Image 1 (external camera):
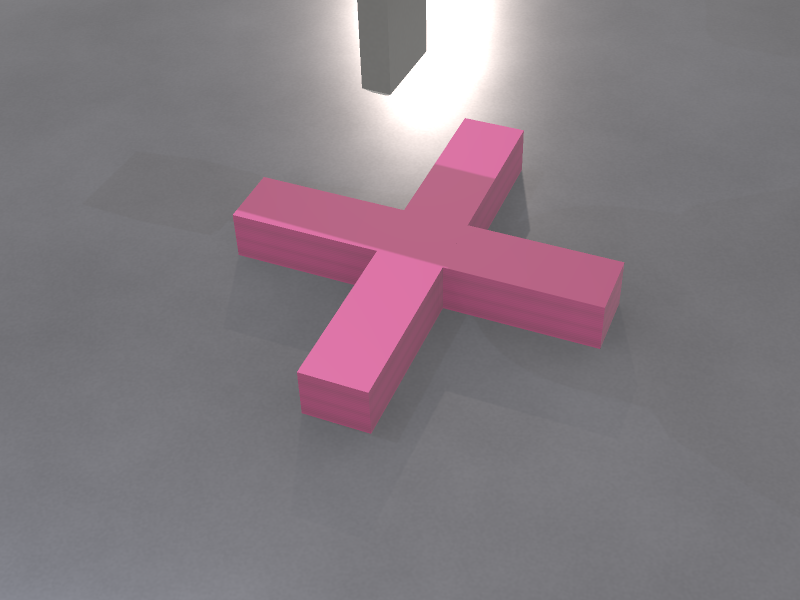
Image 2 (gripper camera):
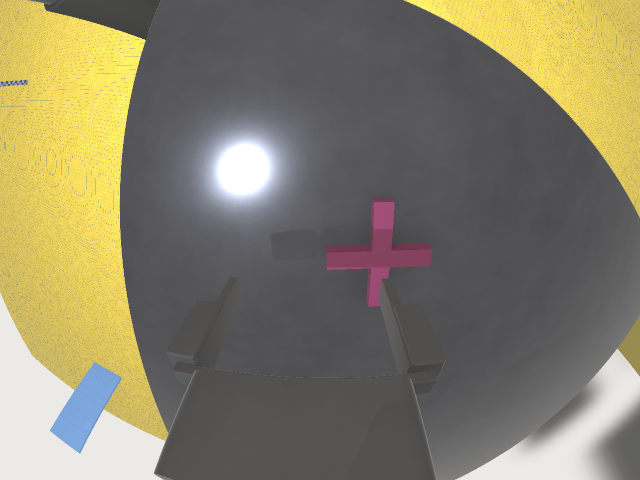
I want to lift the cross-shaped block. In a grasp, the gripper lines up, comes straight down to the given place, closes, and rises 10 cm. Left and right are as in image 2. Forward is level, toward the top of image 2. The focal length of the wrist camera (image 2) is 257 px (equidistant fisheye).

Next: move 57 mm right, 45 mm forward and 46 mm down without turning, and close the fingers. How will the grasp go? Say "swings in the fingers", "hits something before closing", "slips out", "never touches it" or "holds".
holds

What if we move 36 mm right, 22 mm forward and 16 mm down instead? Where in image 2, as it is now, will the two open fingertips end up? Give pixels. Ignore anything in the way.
(293, 247) and (426, 247)

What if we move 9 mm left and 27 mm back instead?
(235, 315) and (362, 318)
